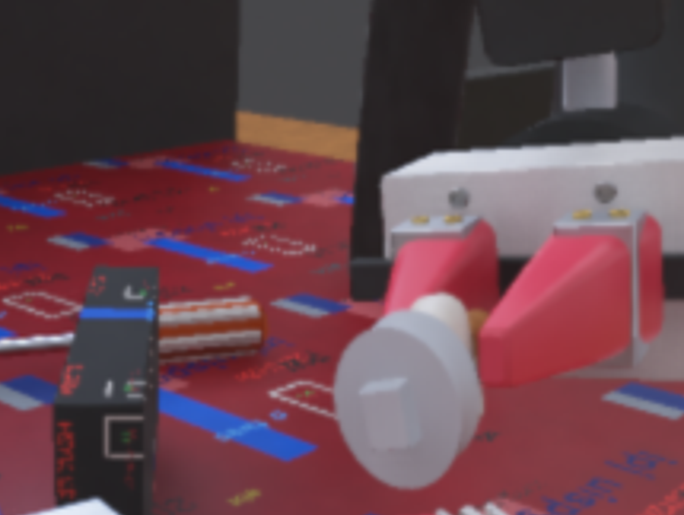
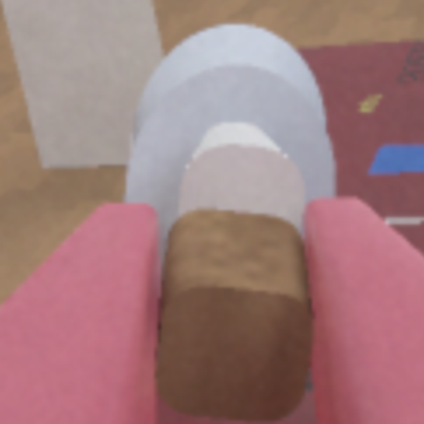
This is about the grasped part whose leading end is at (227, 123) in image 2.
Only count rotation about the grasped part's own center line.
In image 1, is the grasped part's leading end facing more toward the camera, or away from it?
Toward
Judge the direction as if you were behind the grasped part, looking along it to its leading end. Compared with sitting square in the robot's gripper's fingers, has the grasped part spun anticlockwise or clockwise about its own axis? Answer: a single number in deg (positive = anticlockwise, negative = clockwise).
-8
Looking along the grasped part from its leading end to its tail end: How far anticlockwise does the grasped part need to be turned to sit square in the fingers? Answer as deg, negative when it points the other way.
-8
